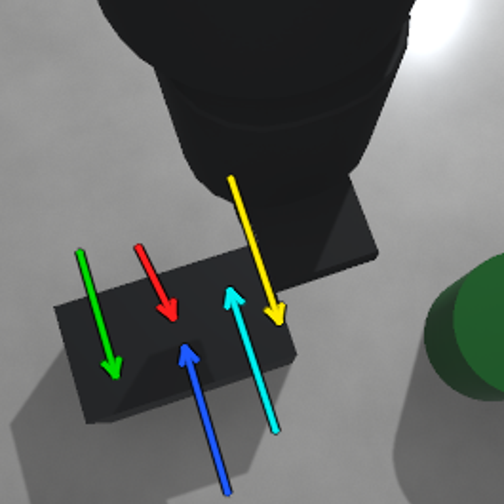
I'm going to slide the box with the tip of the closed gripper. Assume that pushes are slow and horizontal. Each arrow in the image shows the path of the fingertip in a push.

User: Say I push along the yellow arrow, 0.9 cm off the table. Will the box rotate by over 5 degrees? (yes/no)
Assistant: yes
